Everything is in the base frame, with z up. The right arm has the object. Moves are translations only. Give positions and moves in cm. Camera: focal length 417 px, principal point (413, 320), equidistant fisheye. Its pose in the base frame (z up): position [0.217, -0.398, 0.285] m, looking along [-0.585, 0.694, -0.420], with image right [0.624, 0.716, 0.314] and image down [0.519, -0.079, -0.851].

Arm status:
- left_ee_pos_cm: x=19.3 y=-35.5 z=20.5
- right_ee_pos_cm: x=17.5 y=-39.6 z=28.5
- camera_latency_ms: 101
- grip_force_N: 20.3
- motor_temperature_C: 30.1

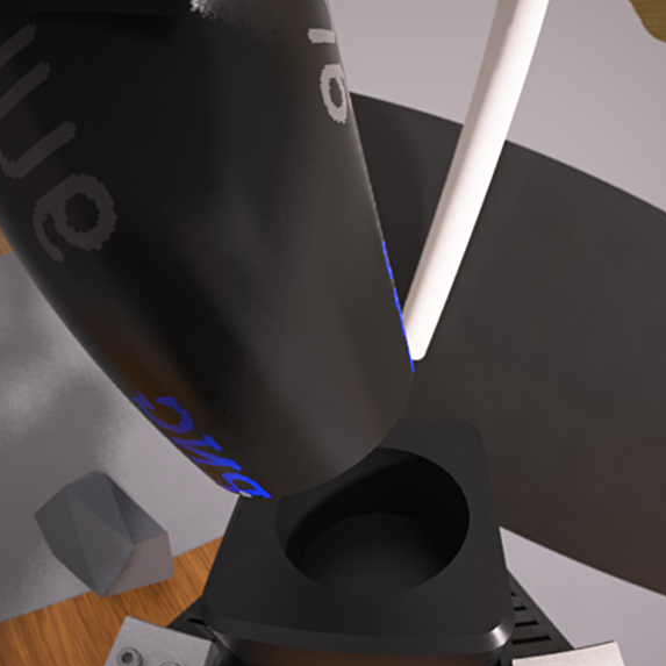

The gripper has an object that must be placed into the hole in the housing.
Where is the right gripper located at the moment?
x=17.5 y=-39.6 z=28.5
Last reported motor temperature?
30.1 C
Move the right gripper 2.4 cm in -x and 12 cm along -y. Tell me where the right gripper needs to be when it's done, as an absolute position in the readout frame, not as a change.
x=15.1 y=-51.6 z=28.5
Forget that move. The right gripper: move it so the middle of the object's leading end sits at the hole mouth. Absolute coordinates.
x=18.2 y=-38.3 z=26.3
